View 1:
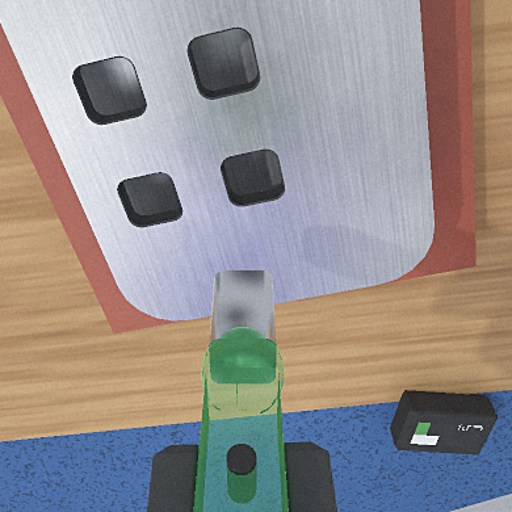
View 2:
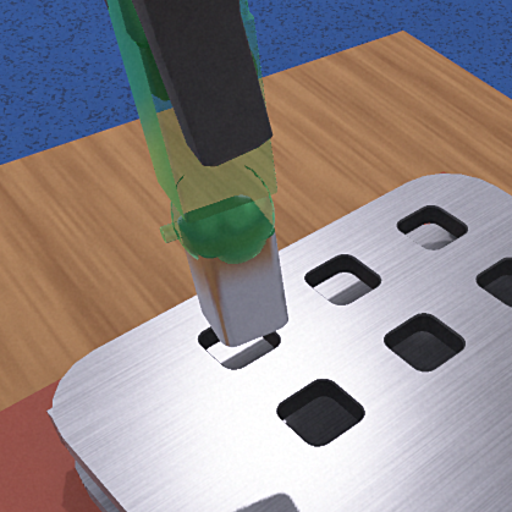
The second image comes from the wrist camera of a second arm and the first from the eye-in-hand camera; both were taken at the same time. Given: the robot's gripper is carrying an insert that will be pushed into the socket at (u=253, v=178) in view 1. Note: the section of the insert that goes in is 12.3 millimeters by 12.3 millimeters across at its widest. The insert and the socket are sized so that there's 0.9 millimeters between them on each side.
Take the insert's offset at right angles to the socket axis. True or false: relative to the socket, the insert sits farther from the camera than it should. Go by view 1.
True
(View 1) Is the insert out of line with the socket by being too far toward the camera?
No
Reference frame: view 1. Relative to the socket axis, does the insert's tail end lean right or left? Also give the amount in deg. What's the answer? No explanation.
1 deg left
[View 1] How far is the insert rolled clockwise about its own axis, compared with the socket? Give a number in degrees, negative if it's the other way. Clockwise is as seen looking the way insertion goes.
13
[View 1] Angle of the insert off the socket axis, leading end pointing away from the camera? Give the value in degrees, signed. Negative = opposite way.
-3
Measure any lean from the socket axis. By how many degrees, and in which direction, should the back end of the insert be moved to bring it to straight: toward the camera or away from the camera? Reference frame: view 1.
3°, toward the camera
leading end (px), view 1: (243, 291)
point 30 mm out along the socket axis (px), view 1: (257, 246)
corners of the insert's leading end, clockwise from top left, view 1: (215, 270), (270, 269), (269, 310), (217, 310)
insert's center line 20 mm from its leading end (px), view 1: (242, 364)
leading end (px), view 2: (245, 316)
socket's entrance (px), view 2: (320, 411)
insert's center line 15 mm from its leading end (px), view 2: (230, 248)
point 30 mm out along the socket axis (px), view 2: (315, 303)
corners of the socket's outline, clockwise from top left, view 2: (271, 409), (324, 375), (369, 413), (316, 450)
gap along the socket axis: 29.7 mm
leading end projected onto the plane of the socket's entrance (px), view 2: (261, 423)
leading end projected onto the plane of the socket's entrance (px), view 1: (242, 218)
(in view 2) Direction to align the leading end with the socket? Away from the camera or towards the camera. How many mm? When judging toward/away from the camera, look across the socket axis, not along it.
1.7 mm away
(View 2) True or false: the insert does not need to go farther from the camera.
False
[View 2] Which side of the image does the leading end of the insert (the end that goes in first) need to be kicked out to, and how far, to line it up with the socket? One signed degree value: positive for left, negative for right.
3°
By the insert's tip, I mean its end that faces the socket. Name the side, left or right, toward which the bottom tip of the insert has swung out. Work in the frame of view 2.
right
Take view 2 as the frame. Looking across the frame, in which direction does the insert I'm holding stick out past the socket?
To the left.
